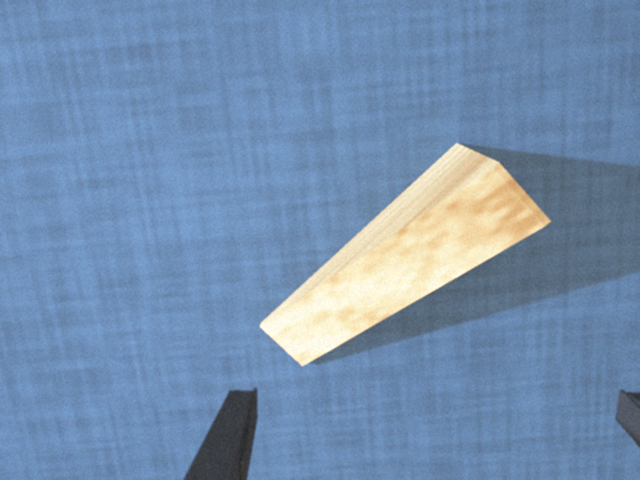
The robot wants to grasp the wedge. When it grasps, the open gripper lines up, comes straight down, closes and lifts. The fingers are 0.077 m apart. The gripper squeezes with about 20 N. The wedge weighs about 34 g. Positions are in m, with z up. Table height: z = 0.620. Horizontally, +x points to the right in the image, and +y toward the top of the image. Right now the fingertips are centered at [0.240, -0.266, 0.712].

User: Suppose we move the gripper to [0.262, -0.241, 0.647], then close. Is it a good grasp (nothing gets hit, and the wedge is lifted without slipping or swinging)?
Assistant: Yes

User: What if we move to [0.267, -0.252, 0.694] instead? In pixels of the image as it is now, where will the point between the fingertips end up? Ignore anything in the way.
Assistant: [538, 311]

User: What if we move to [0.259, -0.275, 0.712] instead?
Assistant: [520, 442]
